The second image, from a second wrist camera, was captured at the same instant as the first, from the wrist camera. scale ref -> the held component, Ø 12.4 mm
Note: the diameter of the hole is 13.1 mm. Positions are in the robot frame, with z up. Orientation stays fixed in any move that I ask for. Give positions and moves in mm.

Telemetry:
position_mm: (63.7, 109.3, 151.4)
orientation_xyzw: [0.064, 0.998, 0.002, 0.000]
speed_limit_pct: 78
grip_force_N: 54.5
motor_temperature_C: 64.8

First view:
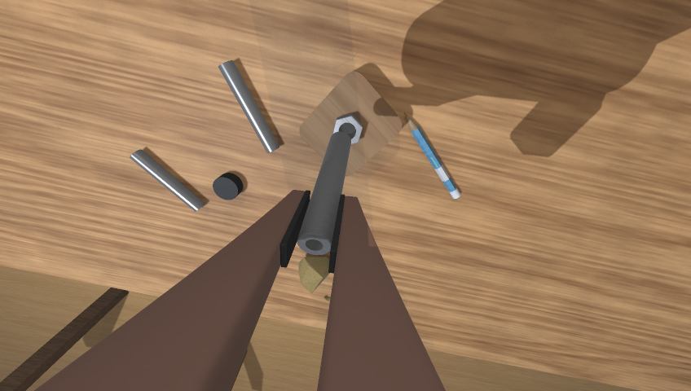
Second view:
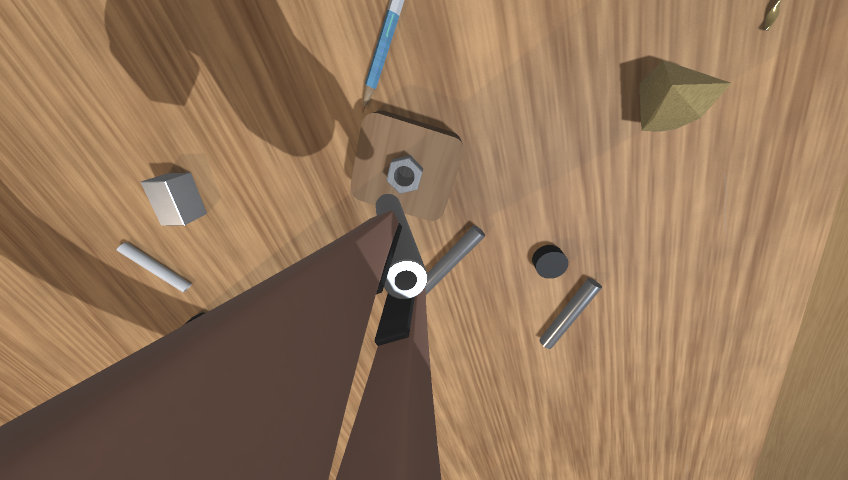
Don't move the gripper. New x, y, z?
(63.7, 109.3, 151.4)
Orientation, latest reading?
[0.064, 0.998, 0.002, 0.000]
